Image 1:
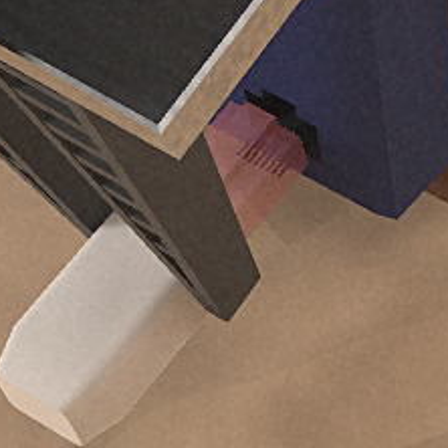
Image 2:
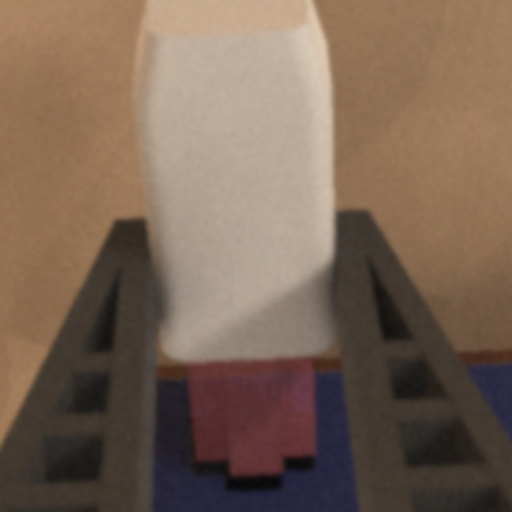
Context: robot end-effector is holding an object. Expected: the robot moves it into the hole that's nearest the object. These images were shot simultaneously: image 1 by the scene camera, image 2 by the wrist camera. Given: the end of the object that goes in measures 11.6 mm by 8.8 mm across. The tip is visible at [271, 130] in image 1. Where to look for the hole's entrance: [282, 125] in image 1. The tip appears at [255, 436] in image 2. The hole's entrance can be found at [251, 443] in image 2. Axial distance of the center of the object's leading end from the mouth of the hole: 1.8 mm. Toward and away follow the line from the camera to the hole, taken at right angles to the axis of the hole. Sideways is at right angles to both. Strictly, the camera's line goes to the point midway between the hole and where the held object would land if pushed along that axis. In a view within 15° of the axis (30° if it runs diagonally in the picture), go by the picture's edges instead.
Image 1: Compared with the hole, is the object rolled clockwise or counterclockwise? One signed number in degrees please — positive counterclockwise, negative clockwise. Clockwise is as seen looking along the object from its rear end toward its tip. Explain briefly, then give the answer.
Across its tip, its midline runs from [237, 113] to [305, 148]
Matched to the hole, that would run from [237, 113] to [305, 148]
So it's rolled about 0°
Answer: 0

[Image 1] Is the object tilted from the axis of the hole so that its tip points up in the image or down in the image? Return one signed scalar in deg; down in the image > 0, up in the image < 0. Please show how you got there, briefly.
Tip at [271, 130]
30 mm back along its center line: [126, 303]
If it were straight, that would be at [117, 282]
The difference has a component of 21.3 px down in the image
At about 7.89 px/mm, that's 21.3 / 7.89 = 2.7 mm
Its rear end leans asin(2.7 / 30) = 5° that way, so its tip points up in the image
Answer: -5

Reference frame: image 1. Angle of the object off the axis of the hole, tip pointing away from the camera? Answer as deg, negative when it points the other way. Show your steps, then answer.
If it were straight, the object would be seen about 63° from end-on
It's seen about 70° from end-on
Its rear end leans 70 - 63 = 7° away from the camera, so its tip points towards the camera
Answer: -7
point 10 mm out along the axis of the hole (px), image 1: [233, 174]
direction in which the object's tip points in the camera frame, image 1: [0.53, -0.68, 0.51]
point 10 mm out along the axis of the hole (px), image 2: [248, 380]
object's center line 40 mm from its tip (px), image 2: [232, 82]
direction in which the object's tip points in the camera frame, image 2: [0.02, 0.72, 0.69]
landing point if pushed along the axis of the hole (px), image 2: [256, 447]
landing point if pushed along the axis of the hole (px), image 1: [279, 121]
